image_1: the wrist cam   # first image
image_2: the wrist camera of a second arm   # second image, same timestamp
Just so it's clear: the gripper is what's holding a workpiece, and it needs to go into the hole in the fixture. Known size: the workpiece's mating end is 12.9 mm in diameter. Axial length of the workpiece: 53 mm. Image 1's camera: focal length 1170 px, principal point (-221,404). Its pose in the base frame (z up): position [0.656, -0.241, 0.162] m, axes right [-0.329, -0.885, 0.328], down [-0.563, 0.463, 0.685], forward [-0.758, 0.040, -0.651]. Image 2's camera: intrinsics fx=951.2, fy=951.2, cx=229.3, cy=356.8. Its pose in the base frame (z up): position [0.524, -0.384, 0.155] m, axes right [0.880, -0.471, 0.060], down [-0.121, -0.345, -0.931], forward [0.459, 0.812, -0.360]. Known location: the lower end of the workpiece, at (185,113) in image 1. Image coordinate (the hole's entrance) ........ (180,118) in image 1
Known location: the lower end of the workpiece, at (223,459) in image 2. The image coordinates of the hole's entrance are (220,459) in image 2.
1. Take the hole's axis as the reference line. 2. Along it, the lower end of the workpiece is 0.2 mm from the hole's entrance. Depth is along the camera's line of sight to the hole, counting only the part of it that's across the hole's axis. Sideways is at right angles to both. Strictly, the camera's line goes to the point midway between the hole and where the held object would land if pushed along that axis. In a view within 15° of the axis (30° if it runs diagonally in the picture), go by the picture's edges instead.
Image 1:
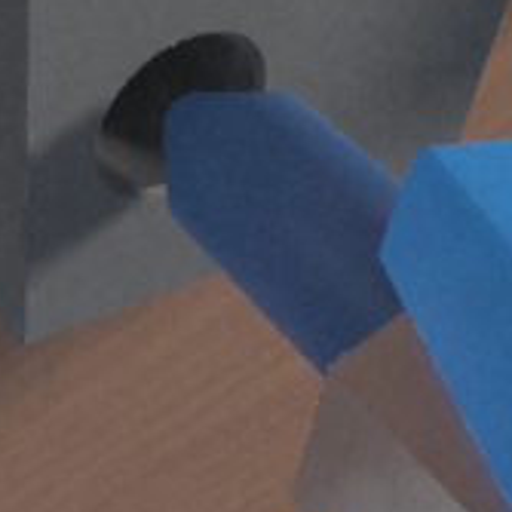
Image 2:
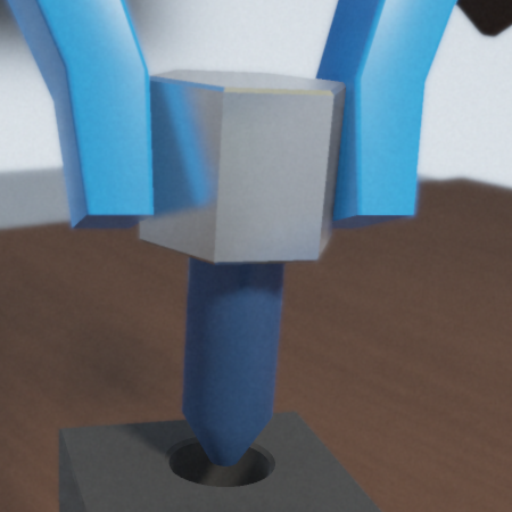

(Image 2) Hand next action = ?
It's lined up and straight, so guide it straight in.
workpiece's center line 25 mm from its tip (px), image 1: (383,300)
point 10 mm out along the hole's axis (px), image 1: (250,185)
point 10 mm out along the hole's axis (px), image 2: (224,396)
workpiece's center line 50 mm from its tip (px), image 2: (247,102)
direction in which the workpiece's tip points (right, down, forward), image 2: [-0.06, 0.93, 0.36]
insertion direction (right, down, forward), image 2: [-0.06, 0.93, 0.36]
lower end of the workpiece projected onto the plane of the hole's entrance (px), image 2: (223,460)
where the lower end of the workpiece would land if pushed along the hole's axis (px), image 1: (184,112)
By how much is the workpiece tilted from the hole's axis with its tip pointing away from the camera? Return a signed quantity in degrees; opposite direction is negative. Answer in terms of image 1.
0.0
